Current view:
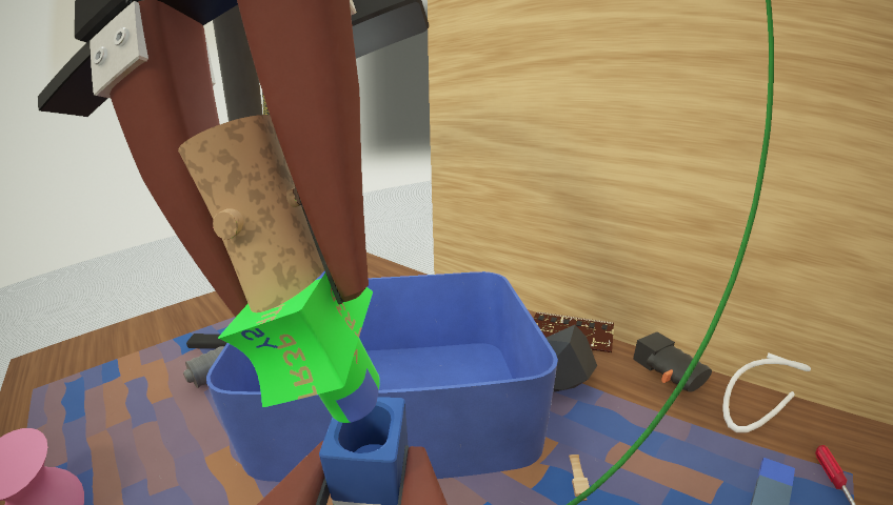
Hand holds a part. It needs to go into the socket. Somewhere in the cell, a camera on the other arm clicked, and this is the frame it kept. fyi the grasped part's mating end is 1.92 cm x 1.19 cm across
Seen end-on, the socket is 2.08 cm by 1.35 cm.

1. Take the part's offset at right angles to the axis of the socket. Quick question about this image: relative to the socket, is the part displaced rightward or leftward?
It's displaced leftward.

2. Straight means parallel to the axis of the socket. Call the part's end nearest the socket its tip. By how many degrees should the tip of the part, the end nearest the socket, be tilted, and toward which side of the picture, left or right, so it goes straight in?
20° to the left

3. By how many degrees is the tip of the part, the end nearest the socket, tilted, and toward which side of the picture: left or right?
20° to the right

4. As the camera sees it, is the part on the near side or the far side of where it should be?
the near side
